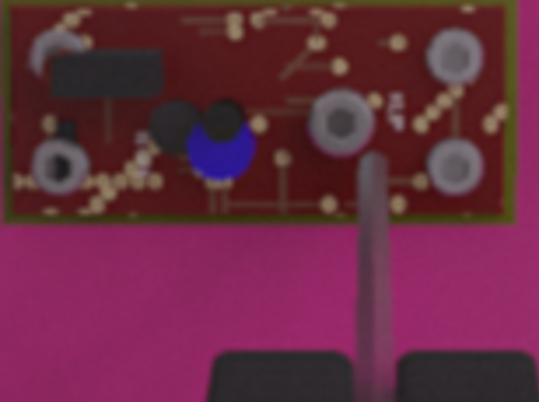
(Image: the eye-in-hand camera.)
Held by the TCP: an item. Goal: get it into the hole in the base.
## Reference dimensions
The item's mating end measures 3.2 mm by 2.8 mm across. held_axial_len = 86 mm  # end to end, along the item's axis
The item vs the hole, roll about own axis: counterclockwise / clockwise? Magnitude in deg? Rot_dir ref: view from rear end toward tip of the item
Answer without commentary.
0°
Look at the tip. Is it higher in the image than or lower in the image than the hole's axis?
lower
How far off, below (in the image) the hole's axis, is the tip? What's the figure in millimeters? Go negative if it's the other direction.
4
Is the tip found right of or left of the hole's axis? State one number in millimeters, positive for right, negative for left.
3
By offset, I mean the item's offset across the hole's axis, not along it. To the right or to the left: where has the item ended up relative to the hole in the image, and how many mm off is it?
To the right, 3 mm
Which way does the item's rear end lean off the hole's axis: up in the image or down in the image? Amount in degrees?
6° down
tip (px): [373, 165]
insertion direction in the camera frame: [0.00, -0.06, 1.00]
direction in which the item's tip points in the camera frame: [0.00, -0.17, 0.99]
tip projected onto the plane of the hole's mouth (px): [373, 164]
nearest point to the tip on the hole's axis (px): [340, 124]
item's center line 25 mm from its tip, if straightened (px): [372, 207]
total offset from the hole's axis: 5 mm
